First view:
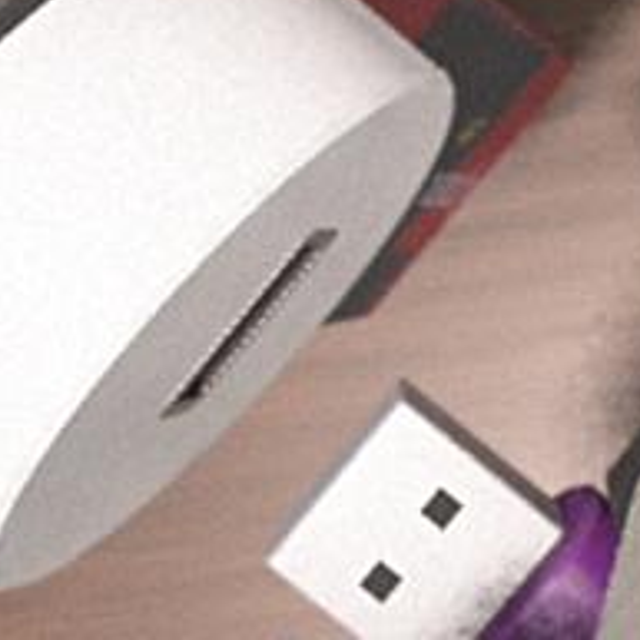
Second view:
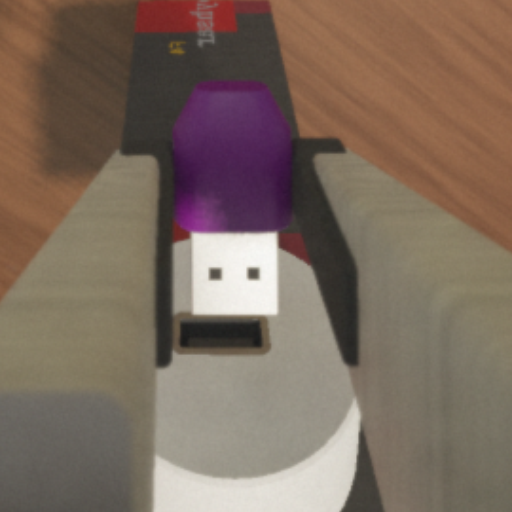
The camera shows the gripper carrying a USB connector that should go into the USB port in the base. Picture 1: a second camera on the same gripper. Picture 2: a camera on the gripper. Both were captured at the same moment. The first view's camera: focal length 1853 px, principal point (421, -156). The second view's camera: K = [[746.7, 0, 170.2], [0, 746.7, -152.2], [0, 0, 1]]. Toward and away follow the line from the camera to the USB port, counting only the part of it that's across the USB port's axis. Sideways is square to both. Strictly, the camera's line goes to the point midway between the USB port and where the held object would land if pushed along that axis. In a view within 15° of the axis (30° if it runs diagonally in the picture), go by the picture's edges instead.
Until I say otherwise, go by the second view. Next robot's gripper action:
Swing the USB connector's tail end 19° towards the camera, pivoting on its leading end. Shift the USB connector 1.9 mm left and 4.1 mm away from the camera. Then slide it straight in.
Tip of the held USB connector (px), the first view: (333, 466)
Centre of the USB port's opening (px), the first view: (250, 321)
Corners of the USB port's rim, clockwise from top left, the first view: (304, 243), (326, 243), (199, 396), (172, 404)
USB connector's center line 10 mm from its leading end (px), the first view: (469, 576)
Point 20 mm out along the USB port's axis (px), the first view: (499, 560)
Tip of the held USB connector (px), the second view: (233, 306)
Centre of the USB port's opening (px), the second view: (220, 333)
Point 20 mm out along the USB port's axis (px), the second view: (221, 225)
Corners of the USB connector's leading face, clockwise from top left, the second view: (190, 297), (274, 297), (278, 315), (191, 316)
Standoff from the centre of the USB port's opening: 9.9 mm
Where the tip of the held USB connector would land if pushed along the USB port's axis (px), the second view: (233, 359)
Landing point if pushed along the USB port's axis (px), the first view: (210, 347)
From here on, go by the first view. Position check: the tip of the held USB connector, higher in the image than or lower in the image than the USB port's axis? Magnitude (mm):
2.6 mm lower
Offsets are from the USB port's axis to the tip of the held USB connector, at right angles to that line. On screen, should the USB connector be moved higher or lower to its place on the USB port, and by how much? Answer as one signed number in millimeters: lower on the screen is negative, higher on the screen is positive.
+2.6 mm
